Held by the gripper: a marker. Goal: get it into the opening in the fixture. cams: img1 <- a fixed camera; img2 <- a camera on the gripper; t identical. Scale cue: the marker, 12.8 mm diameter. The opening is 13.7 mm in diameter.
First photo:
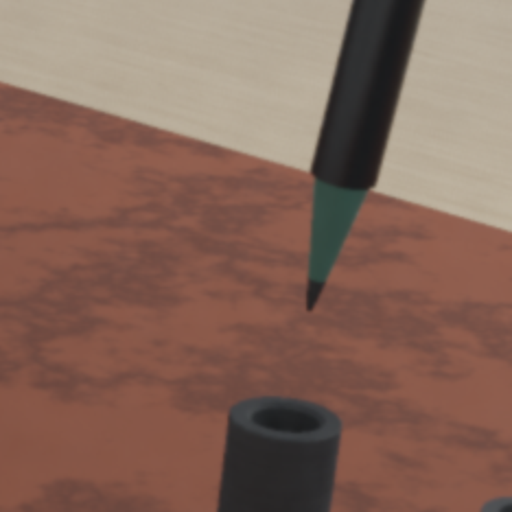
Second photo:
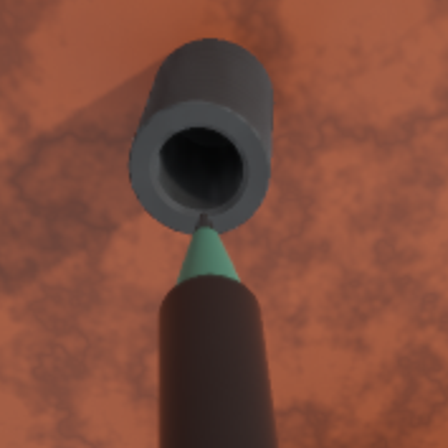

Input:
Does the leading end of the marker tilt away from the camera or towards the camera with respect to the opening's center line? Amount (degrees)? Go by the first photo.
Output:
4° away
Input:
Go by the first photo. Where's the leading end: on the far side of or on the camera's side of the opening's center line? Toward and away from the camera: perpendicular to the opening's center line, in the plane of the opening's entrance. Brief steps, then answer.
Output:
The first photo: leading end at (309, 310), opening at (285, 417)
The second photo: leading end at (203, 217), opening at (199, 171)
Let g be the gap along the axis, d the offset away from the first photo's camera, and s the offset to the right in the first photo
s ≈ 1.7 mm
In the first photo it looks 20.9 mm out along the axis: 0.93 g + 0.37 d = 20.9
In the second photo it looks 6.2 mm out along the axis: 0.35 g - 0.94 d + 0.05 s = 6.2
Solving: g = 21.8 mm, d = 1.6 mm
Answer: far side
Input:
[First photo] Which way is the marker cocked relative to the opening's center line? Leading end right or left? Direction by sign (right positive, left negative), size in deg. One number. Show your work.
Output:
Leading end at (309, 310)
50 mm back along its center line: (373, 60)
If it were straight, that would be at (343, 51)
The difference has a component of 30.4 px right
At about 5.56 px/mm, that's 30.4 / 5.56 = 5.5 mm
Its rear end leans asin(5.5 / 50) = 6° that way, so its leading end points left
Answer: -6
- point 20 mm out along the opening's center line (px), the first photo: (298, 321)
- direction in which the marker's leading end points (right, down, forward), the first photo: [-0.16, 0.85, 0.50]
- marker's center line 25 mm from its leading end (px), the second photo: (209, 308)
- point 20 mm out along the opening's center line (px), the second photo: (190, 219)
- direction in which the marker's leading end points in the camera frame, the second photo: [-0.14, -0.56, 0.82]
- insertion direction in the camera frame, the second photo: [-0.05, -0.48, 0.87]
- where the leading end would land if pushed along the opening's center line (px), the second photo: (212, 164)
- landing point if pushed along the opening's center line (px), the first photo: (295, 415)
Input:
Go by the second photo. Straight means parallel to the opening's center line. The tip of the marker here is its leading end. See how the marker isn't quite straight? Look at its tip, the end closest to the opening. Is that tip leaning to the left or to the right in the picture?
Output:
Left
